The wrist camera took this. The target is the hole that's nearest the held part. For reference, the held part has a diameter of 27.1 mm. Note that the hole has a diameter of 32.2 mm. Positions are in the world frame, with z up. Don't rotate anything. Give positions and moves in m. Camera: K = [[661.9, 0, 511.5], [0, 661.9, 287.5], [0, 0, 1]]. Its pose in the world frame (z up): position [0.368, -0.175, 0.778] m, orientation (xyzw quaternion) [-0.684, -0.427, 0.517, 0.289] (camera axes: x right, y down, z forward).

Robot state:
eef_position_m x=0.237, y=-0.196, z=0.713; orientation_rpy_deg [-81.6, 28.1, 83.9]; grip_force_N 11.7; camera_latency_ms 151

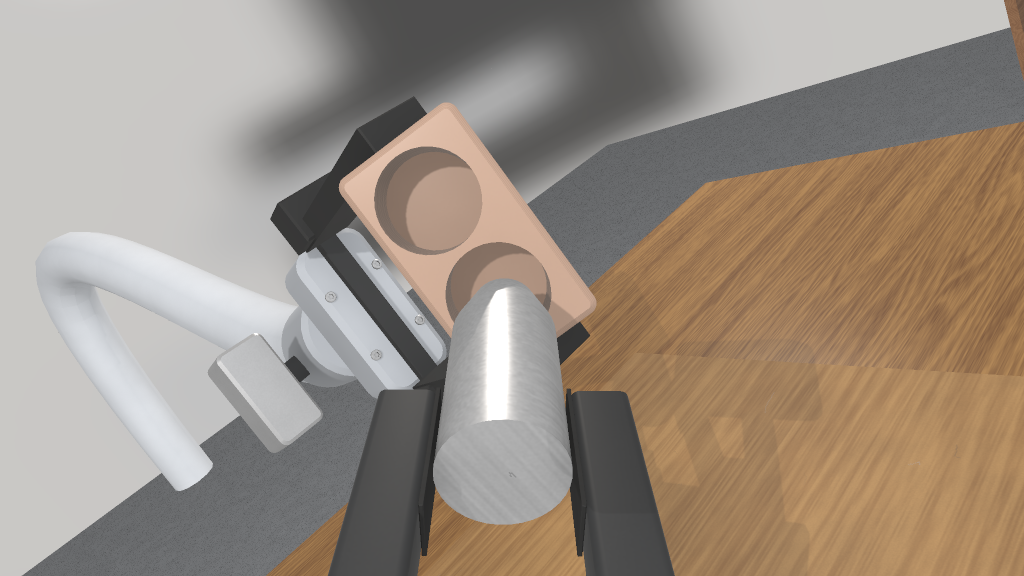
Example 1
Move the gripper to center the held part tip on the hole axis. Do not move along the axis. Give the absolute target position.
x=0.237, y=-0.197, z=0.715
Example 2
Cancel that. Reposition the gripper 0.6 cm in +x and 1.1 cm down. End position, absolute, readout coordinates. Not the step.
x=0.243, y=-0.196, z=0.702
